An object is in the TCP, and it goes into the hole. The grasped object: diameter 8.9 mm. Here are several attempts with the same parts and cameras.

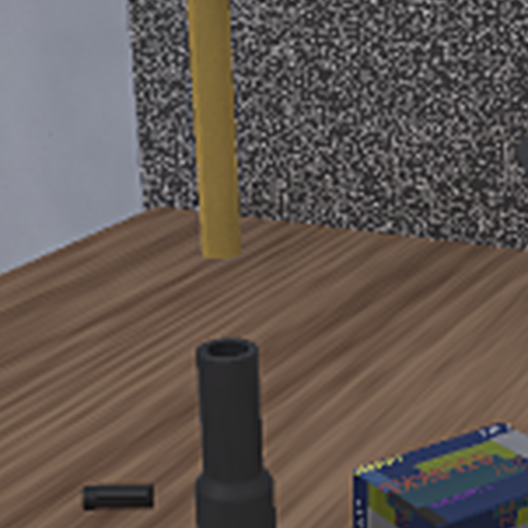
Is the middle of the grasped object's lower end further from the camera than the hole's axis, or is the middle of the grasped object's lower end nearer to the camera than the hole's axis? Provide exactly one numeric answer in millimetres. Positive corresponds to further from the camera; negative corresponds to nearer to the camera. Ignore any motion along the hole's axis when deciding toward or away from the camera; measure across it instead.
0.0

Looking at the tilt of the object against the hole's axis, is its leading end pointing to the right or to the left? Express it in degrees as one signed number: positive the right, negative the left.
0
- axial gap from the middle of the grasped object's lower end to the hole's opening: 23.6 mm

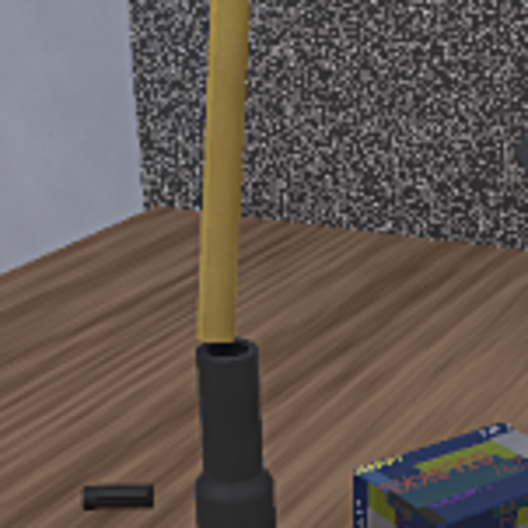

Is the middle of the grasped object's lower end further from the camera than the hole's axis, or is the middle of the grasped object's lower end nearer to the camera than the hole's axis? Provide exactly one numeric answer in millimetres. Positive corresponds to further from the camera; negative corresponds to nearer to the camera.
1.2

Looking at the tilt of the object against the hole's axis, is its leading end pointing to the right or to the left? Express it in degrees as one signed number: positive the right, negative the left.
-6
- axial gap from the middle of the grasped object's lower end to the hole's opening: 2.2 mm

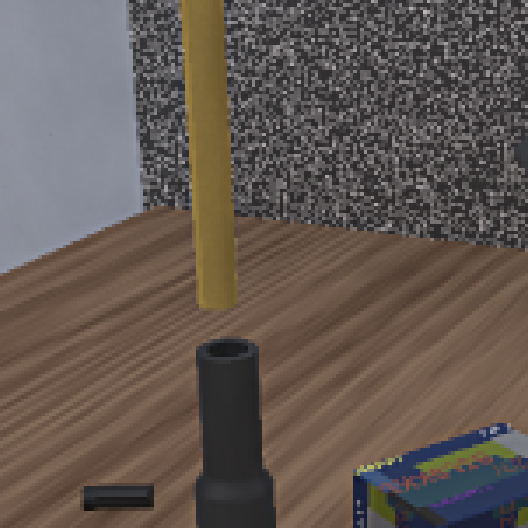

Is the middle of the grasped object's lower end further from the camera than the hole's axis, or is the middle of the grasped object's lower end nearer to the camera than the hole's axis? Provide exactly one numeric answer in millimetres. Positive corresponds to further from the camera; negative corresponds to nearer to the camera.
-8.6

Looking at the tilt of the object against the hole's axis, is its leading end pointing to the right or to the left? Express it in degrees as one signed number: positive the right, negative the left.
0
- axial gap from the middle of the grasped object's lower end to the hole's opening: 14.6 mm

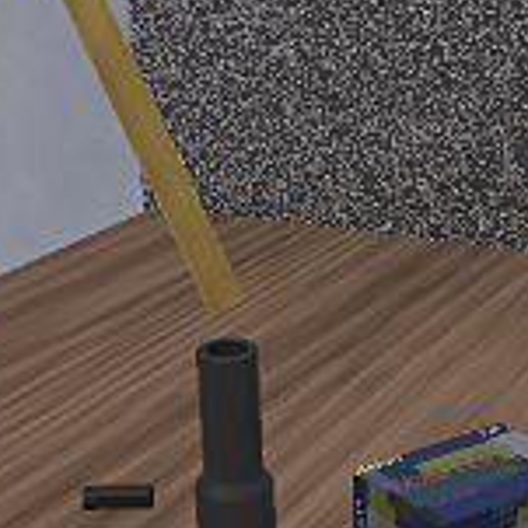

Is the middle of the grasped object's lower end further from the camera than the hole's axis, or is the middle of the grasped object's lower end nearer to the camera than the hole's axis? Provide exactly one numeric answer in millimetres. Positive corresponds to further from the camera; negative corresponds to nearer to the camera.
4.5

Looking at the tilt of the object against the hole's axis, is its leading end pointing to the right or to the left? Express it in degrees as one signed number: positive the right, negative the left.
21
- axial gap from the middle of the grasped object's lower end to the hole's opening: 9.6 mm

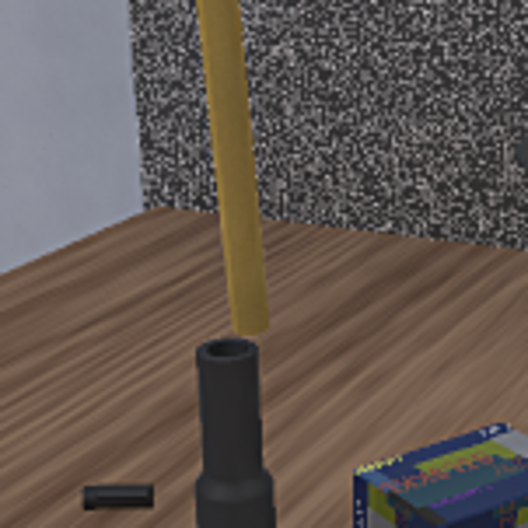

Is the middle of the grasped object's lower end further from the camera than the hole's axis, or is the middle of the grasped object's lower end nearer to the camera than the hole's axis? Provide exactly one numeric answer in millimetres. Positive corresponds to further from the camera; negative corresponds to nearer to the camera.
1.6

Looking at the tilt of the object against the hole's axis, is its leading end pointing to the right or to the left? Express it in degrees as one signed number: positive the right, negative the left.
3
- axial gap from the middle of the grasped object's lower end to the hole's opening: 4.8 mm

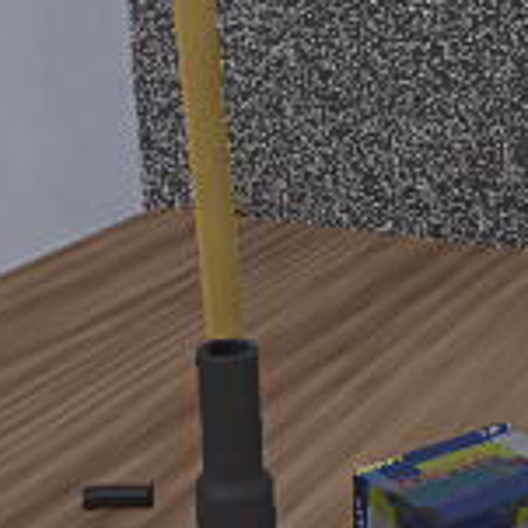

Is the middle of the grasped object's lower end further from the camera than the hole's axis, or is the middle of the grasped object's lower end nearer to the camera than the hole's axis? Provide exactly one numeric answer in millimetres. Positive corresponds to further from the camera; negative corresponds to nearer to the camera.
0.0

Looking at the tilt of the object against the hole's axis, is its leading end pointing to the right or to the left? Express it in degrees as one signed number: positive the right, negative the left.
2
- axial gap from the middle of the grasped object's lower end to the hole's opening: 4.4 mm

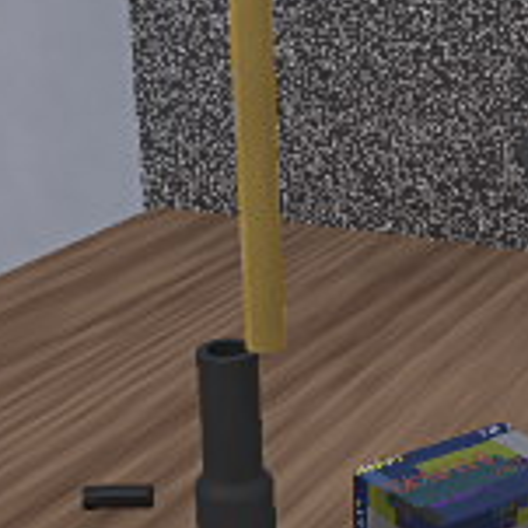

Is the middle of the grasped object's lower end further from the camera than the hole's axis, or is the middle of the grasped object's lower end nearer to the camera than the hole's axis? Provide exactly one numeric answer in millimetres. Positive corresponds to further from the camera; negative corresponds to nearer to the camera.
-10.3

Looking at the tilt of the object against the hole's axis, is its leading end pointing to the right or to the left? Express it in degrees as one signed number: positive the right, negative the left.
0
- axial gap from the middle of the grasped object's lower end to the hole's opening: 4.6 mm

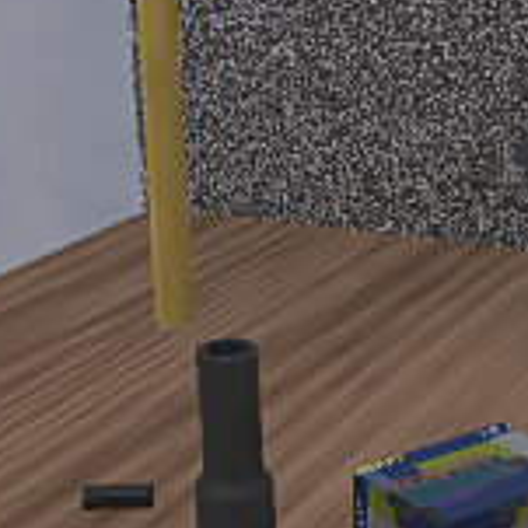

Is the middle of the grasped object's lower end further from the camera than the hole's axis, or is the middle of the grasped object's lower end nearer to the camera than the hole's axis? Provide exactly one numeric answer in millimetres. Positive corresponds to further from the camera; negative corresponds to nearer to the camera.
7.3

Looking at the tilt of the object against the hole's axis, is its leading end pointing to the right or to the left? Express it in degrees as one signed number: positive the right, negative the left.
-1
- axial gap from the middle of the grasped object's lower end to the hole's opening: 4.5 mm
